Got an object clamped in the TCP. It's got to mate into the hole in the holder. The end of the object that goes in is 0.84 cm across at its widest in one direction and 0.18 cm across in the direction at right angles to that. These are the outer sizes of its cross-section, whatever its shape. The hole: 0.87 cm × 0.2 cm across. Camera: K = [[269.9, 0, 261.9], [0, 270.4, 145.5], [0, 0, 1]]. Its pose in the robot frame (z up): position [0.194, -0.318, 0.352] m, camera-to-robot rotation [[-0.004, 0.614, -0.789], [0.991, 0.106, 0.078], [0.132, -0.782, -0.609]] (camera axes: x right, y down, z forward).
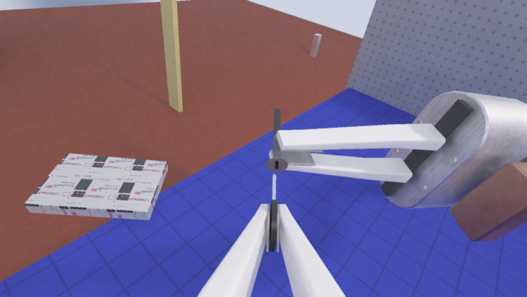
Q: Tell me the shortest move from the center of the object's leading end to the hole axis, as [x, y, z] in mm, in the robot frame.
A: [0.2, 1.5, 1.4]

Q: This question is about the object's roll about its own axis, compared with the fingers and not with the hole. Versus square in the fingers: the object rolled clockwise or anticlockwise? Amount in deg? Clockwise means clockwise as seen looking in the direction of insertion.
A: Unclear from this view: probably between 28.0° clockwise and 0.0°. A closer look or another angle would help.

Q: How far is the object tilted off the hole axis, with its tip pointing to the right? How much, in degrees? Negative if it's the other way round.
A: 0.7

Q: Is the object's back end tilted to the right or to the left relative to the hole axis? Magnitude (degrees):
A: Left, 0.7°

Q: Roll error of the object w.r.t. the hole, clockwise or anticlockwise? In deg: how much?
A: Unclear from this view: somewhere between 26.0° clockwise and 3.0° anticlockwise. I'd look again from closer, or from another side.

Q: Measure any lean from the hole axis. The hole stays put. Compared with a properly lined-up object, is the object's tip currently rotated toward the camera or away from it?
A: The tip is rotated 2.1° toward the camera.

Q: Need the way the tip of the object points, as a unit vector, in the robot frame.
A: [-0.98, 0.02, 0.19]

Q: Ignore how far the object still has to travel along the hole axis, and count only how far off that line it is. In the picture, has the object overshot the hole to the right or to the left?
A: It has overshot to the left.

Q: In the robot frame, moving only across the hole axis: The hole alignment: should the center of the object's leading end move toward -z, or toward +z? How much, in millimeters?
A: +z, 1.4 mm
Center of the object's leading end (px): x=274, y=175
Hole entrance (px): x=276, y=165
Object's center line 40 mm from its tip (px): x=272, y=237
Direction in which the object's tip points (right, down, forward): [0.05, -0.75, 0.66]
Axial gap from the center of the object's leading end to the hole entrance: 7.5 mm
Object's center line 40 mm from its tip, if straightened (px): x=273, y=235
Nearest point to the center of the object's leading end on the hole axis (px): x=276, y=174
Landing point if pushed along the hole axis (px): x=274, y=166
